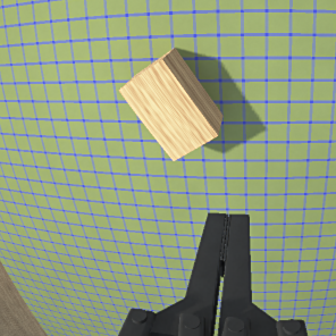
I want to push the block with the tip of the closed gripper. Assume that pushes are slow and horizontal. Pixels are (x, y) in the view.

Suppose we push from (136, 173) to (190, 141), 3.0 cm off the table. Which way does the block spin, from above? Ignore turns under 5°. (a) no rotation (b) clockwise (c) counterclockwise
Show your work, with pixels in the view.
In the view, it goes mostly right.
The center of mass is at (173, 103). Projected to the push's height, it's at (170, 108).
The push's line passes below the center of mass.
Pushing right, below the center of mass, turns it counterclockwise.
Answer: c
